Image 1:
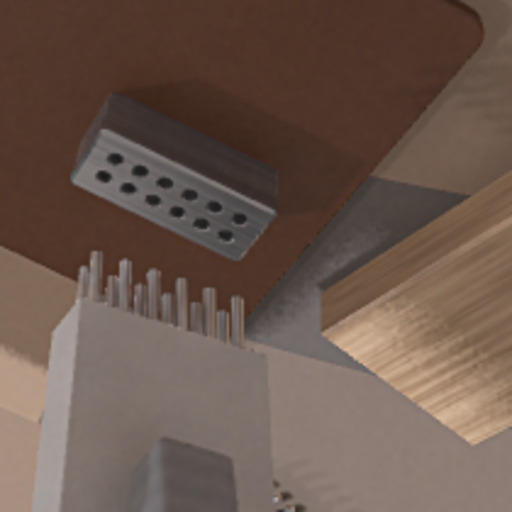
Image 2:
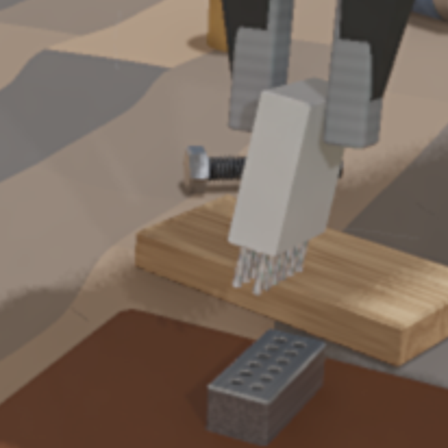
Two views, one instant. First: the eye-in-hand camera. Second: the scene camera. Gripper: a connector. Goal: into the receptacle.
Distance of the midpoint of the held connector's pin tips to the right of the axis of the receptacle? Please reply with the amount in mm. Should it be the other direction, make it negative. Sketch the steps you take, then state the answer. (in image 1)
Tip at (161,284), receptacle at (171,198)
Gap along the axis ≈ 14.8 mm
Pushed straight in, it lands at (176,193)
Its miss has a component of 4.1 px to the right
Scale that way ≈ 7.97 px/mm
Offset = 4.1 / 7.97 = 0.5 mm
Answer: 0.5
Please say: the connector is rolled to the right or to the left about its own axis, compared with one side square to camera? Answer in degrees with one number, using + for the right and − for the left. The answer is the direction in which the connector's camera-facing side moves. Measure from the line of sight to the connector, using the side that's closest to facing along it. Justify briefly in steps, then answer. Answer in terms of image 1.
Across its tip, its midline runs from (91,262) to (229,306)
Square to the camera, that would run from (85,279) to (238,289)
So it's rolled about 24° to the right
Answer: 24
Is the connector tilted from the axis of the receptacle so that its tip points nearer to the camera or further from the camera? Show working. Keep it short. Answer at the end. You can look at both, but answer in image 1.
If it were straight, the connector would be seen about 48° from end-on
It's seen about 58° from end-on
Its rear end leans 58 - 48 = 10° further from the camera, so its tip points nearer to the camera
Answer: nearer
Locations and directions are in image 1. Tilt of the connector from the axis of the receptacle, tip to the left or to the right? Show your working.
Tip at (161,284)
10 mm back along its center line: (158,368)
If it were straight, that would be at (149,357)
The difference has a component of 10.7 px to the right
At about 9.49 px/mm, that's 10.7 / 9.49 = 1.1 mm
Its rear end leans asin(1.1 / 10) = 6° that way, so its tip points to the left
Answer: left
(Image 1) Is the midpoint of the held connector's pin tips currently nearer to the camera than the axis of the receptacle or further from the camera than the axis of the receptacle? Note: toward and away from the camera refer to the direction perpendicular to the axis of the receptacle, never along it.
nearer
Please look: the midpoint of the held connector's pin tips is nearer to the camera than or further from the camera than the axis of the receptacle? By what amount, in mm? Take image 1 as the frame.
1.0 mm nearer
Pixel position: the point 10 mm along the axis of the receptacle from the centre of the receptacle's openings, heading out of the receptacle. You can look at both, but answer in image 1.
(161,258)
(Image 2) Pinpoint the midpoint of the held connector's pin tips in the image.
(268,278)
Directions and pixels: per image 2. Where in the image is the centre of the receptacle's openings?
(268,362)
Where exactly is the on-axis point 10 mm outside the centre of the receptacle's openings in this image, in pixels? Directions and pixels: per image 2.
(272,307)
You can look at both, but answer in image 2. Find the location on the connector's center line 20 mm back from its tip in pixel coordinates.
(295,159)
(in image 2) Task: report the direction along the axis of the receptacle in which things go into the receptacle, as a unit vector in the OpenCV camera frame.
[-0.02, 0.94, 0.33]
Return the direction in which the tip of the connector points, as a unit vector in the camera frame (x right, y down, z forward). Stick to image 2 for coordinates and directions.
[-0.19, 0.95, 0.24]
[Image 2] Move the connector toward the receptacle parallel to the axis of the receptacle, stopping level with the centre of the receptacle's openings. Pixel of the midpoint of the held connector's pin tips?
(262,360)
